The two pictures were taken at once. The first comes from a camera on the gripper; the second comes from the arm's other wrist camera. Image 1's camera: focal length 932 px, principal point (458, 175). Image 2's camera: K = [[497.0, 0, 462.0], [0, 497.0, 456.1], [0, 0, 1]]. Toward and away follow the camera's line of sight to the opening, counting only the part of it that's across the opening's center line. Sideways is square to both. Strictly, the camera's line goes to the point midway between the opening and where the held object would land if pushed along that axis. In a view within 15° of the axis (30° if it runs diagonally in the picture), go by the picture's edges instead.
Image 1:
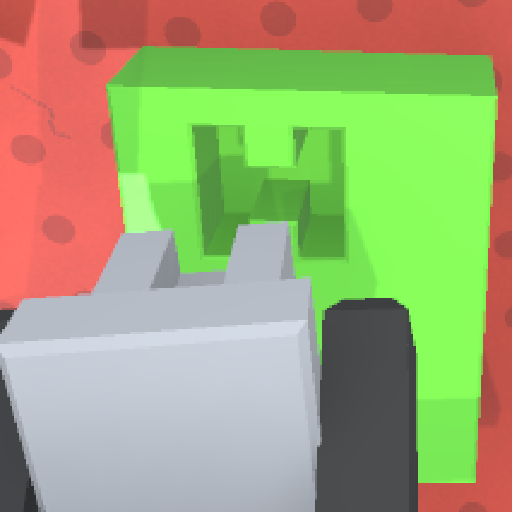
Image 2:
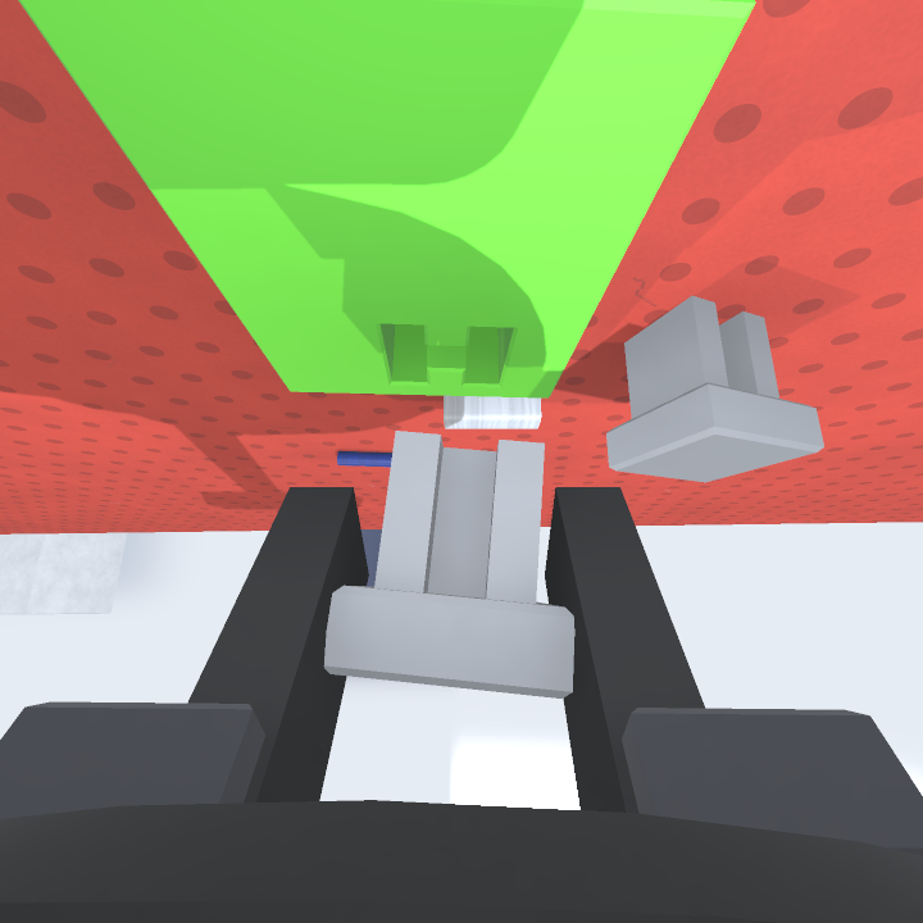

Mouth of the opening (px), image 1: (270, 196)
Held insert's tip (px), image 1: (216, 297)
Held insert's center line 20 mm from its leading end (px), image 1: (192, 390)
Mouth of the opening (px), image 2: (446, 359)
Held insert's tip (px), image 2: (470, 456)
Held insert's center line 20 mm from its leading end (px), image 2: (457, 585)
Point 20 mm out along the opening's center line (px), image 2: (444, 466)
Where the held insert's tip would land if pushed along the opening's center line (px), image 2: (470, 346)
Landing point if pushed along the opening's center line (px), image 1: (245, 226)
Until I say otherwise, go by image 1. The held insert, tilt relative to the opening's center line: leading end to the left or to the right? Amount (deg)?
4° left
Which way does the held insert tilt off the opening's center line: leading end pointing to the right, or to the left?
Left
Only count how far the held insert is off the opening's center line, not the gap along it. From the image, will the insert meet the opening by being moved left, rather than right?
No
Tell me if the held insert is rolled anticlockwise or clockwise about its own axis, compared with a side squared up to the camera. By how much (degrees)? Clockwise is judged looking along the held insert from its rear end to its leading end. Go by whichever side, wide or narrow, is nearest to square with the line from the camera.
20° anticlockwise
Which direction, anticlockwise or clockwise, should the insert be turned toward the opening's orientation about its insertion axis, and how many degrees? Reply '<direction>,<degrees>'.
clockwise,4
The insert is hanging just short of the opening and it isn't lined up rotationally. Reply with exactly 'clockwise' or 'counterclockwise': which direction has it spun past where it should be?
counterclockwise
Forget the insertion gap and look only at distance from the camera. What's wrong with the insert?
Too far from the camera.
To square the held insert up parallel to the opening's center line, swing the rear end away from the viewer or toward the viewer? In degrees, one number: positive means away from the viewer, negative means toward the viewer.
4
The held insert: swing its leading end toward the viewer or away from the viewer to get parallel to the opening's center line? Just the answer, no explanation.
Toward
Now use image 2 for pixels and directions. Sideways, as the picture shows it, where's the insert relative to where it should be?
Too far right
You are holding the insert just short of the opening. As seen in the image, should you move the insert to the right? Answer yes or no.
No
